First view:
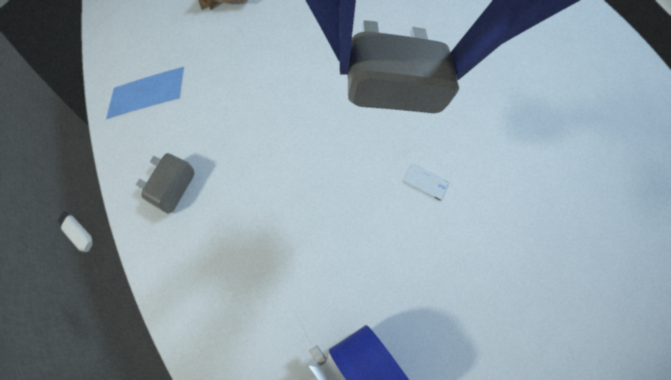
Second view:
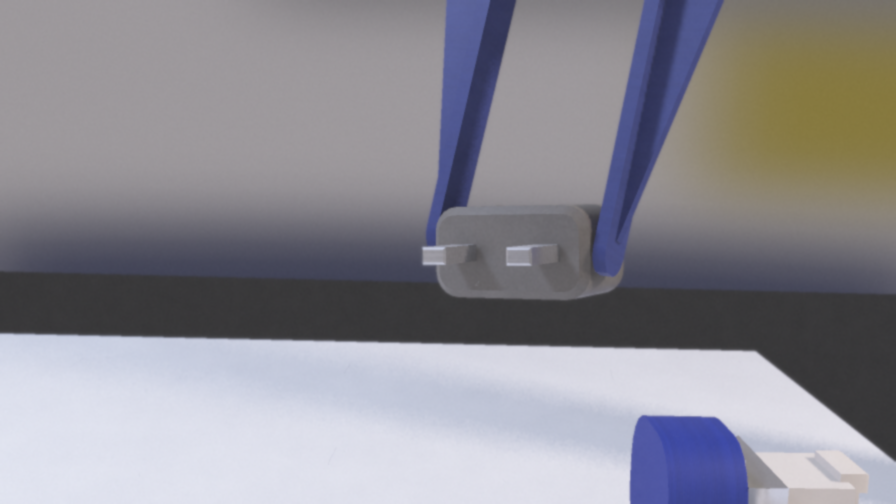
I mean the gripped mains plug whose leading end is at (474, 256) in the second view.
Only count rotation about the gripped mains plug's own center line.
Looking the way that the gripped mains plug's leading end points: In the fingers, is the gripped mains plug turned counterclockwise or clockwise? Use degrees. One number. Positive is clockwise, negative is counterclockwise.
6

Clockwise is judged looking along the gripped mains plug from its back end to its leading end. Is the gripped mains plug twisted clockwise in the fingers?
Yes

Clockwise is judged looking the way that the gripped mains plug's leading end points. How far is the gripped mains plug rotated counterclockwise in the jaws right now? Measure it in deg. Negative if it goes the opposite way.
-6

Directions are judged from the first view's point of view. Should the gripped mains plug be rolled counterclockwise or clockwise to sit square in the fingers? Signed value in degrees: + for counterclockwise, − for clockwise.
6

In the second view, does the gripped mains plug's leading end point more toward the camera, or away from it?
Toward
